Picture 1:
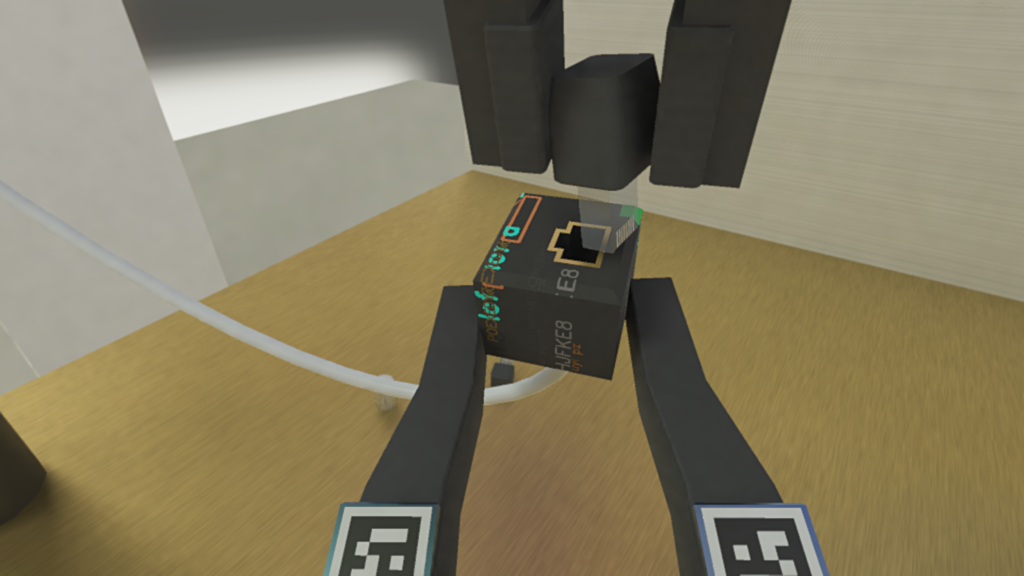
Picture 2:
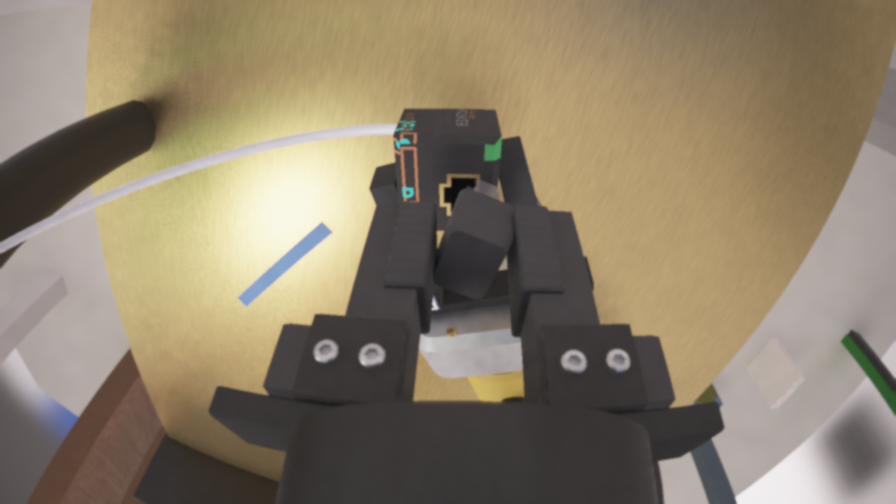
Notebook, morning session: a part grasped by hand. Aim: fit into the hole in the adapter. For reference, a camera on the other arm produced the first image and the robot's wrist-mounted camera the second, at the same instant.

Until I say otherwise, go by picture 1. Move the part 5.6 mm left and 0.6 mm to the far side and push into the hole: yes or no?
No. Tilt the part's tail end 6.6° right and 6.9° to the near side, pivoting on its tip. Turn it 18.3° counterclockwise, as seen from its tail end. Then make that move, and push it straight in.
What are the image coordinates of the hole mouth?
(583, 243)
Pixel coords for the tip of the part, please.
(610, 237)
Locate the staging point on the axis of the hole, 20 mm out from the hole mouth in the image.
(588, 158)
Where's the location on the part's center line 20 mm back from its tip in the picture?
(606, 143)
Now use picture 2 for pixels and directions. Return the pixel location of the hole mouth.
(463, 195)
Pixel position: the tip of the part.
(482, 199)
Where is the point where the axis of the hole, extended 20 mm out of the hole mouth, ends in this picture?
(462, 236)
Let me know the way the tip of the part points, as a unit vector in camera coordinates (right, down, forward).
[0.17, -0.55, 0.82]
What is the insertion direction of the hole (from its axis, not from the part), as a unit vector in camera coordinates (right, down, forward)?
[0.04, -0.64, 0.77]
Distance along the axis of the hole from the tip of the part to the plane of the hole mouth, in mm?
2.4 mm
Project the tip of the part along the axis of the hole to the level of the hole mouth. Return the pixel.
(481, 195)
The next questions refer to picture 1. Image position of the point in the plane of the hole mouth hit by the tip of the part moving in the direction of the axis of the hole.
(610, 246)
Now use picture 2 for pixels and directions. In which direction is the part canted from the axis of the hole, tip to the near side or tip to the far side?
far side
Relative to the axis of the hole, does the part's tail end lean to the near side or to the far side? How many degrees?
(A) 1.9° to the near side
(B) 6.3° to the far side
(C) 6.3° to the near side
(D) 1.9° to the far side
C
